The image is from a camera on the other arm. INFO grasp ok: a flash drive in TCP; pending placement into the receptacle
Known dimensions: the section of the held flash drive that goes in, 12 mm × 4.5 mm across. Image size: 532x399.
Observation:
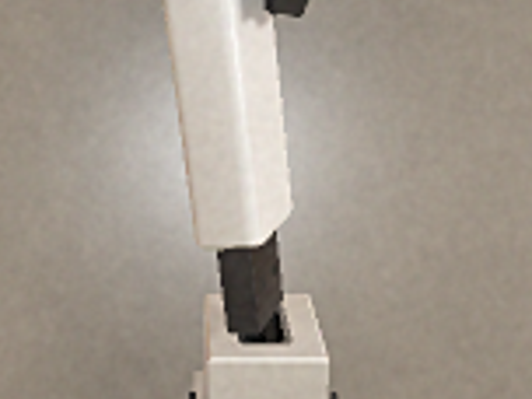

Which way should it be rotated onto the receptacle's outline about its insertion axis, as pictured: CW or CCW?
CCW
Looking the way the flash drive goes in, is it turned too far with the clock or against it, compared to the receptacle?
With it
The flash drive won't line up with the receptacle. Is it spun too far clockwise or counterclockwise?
It's spun 20° too far clockwise.
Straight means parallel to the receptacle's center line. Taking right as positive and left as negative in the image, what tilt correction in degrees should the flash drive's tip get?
-8°
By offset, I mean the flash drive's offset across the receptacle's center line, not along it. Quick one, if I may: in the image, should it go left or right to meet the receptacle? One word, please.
right
